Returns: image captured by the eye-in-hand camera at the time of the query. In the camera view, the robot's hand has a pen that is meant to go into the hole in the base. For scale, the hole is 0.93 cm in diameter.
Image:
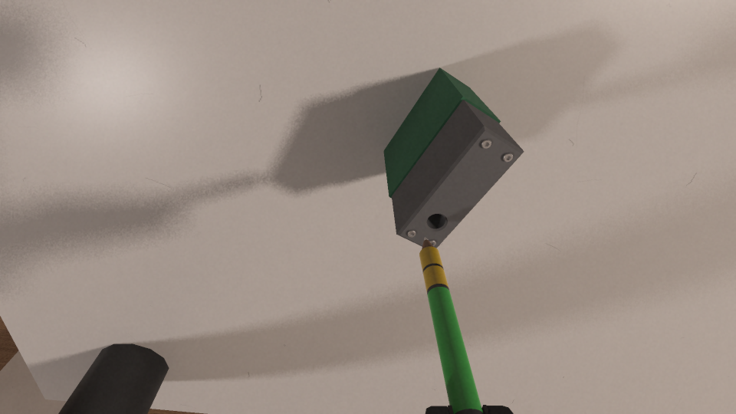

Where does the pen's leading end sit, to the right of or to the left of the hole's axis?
left
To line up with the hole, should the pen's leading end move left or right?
right
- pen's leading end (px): (425, 238)
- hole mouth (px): (436, 222)
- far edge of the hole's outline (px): (438, 229)
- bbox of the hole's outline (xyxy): [427, 215, 445, 229]
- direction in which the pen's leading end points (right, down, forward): [-0.01, -0.55, 0.83]
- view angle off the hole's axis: 38 deg
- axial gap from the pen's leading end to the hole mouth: 10.9 mm
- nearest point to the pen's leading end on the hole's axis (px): (440, 236)
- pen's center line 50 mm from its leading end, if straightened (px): (445, 325)
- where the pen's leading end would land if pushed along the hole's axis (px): (422, 224)
